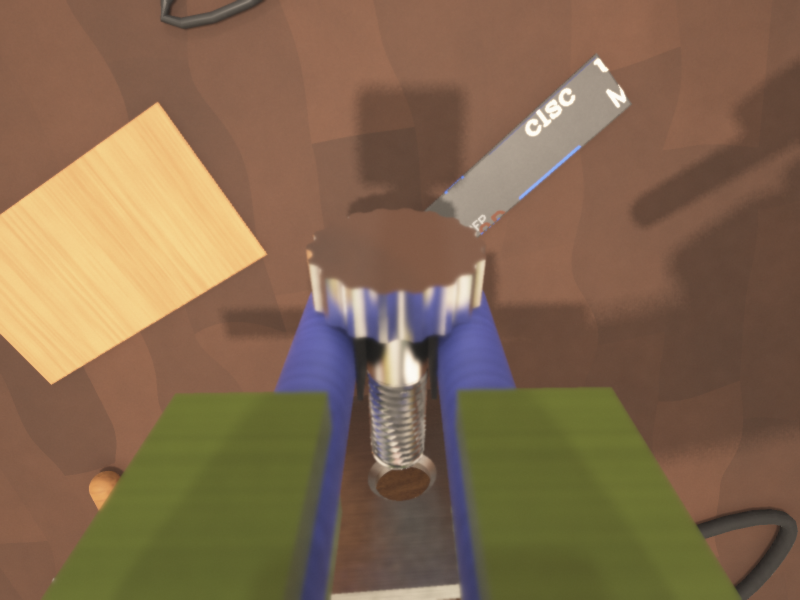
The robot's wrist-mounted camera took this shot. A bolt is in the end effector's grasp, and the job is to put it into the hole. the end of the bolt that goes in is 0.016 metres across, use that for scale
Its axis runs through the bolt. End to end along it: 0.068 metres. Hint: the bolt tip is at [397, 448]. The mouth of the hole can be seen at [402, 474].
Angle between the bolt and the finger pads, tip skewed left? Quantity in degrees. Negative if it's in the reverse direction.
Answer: 1
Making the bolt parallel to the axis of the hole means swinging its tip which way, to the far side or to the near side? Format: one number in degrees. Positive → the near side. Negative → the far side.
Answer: 14
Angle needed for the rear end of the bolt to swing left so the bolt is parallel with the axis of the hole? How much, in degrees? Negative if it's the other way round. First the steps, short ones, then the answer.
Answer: Tip at [397, 448]
50 mm back along its center line: [396, 312]
If it were straight, that would be at [376, 291]
The difference has a component of 16.8 px right
At about 4.05 px/mm, that's 16.8 / 4.05 = 4.1 mm
Its rear end leans asin(4.1 / 50) = 5° that way, so its tip points left
Answer: 5
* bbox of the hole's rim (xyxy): [374, 455, 429, 495]
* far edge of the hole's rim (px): [399, 455]
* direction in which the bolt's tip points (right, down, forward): [0.00, 0.82, 0.57]
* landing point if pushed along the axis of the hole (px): [401, 478]
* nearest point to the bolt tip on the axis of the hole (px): [397, 444]
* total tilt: 14°
